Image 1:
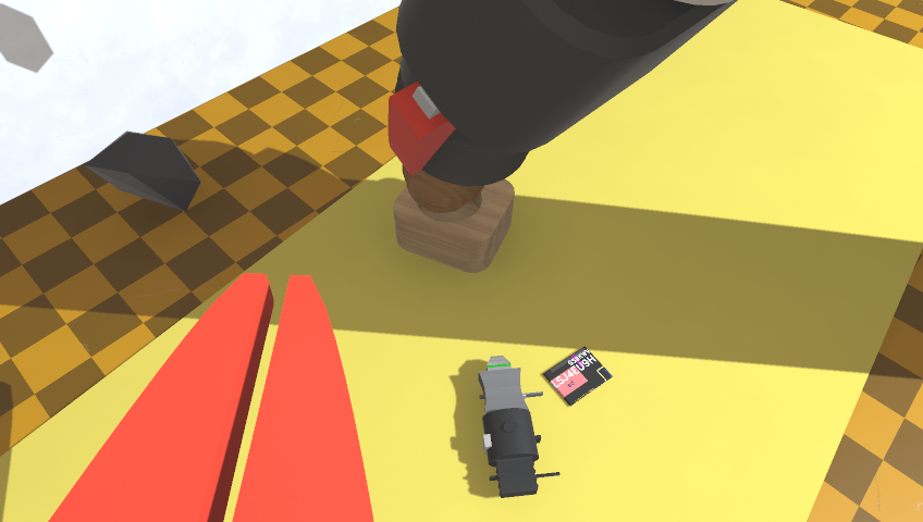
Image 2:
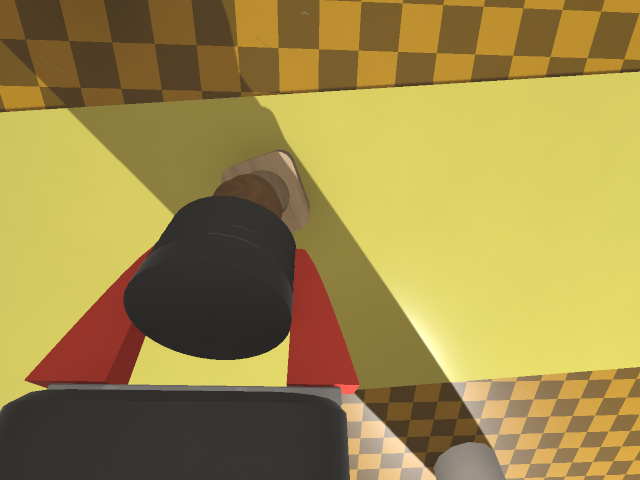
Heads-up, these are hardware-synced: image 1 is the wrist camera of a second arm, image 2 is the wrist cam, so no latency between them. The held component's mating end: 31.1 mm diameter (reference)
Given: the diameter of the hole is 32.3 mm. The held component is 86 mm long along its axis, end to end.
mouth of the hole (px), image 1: (449, 198)
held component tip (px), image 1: (438, 185)
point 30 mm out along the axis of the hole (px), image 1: (448, 151)
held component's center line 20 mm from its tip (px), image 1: (447, 162)
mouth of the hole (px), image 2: (263, 196)
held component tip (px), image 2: (251, 196)
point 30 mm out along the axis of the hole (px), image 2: (255, 207)
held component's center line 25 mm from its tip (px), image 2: (243, 221)
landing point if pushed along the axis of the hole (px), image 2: (255, 193)
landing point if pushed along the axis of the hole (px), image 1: (438, 202)
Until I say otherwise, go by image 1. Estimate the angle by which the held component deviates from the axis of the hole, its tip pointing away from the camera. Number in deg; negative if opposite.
14.2
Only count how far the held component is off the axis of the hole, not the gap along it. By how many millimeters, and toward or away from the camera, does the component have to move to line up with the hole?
2.7 mm away from the camera.
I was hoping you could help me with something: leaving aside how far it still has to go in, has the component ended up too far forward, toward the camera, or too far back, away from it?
forward
